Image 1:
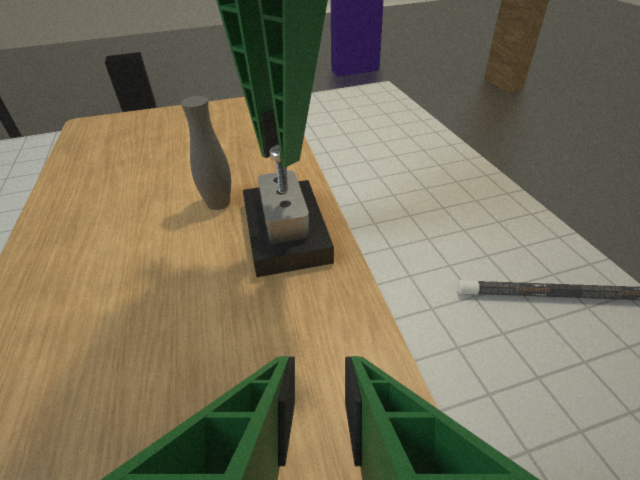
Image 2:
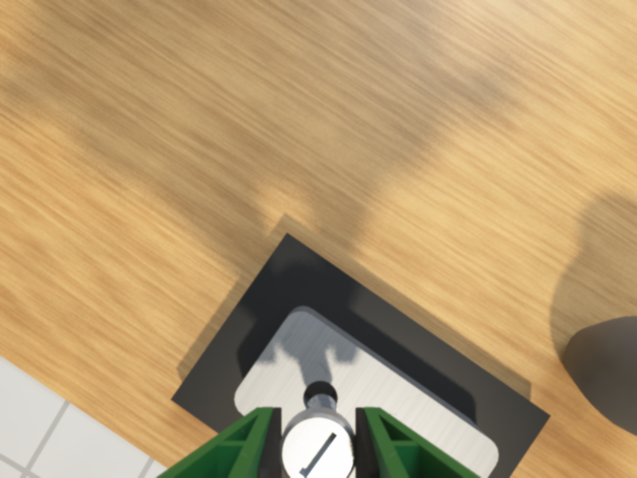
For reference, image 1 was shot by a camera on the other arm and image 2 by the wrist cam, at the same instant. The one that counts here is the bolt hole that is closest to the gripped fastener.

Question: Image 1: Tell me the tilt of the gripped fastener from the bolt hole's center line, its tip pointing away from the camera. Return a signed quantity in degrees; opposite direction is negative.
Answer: 1

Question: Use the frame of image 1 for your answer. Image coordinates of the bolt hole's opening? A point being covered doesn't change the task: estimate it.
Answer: (285, 203)

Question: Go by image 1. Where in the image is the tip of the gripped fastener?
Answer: (283, 190)

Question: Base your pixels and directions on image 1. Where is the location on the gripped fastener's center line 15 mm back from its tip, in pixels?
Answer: (282, 173)

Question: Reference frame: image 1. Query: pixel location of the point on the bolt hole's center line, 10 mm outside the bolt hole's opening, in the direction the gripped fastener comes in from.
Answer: (284, 193)

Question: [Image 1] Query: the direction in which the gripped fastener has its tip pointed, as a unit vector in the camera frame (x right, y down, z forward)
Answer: [0.01, 0.75, 0.67]

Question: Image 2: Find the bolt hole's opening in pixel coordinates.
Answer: (320, 398)

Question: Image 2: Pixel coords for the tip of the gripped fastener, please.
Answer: (321, 409)

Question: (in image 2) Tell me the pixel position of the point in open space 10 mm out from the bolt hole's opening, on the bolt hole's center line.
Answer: (320, 406)

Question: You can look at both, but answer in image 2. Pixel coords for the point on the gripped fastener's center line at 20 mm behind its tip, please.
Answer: (319, 431)

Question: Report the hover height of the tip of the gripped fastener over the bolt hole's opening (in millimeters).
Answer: 12.9

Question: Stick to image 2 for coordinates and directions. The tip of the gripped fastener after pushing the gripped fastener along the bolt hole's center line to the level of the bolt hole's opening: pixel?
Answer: (321, 398)

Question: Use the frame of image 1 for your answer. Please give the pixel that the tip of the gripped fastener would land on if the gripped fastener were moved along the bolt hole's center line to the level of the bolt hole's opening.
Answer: (285, 203)
